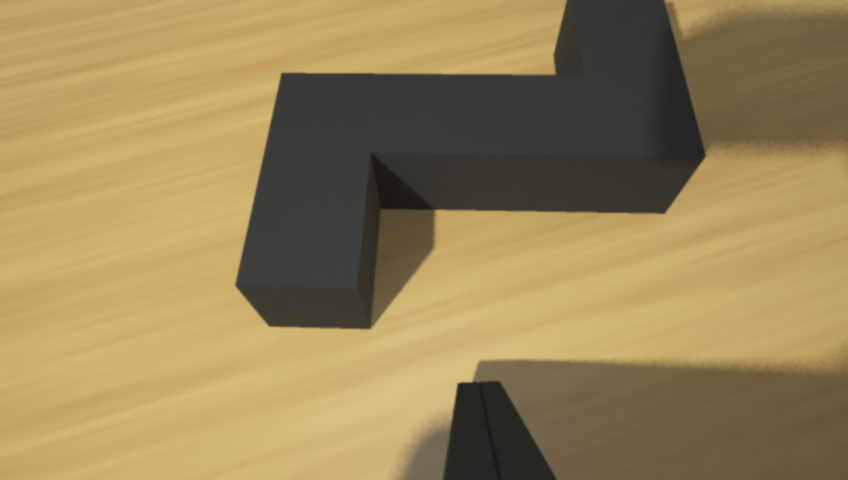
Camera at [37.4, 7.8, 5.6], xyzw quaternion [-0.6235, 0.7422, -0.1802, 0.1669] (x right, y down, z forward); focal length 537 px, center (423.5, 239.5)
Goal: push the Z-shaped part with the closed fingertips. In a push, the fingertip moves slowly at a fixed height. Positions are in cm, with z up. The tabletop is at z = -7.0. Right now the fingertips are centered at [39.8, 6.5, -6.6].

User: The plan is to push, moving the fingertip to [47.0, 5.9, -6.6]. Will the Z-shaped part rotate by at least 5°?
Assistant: Yes

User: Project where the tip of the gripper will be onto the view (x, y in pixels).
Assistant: [443, 141]

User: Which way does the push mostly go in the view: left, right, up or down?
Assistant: up
